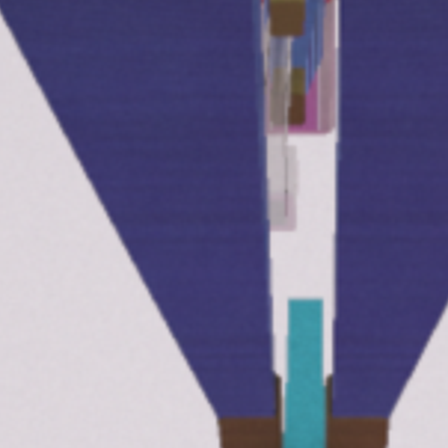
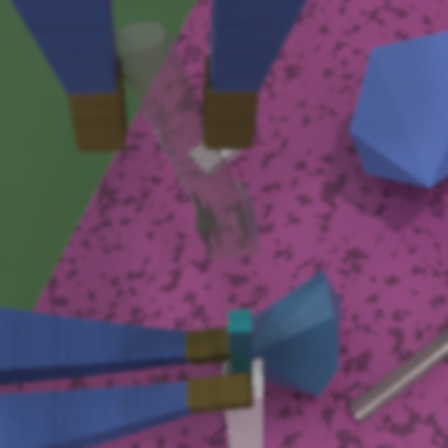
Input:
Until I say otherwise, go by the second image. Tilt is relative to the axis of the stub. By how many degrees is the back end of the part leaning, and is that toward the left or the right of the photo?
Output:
10°, toward the left.

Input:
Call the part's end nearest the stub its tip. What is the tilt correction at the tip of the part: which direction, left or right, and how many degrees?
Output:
Left, 10°

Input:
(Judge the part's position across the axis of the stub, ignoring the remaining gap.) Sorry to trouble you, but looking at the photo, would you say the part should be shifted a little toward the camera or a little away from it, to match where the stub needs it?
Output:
toward
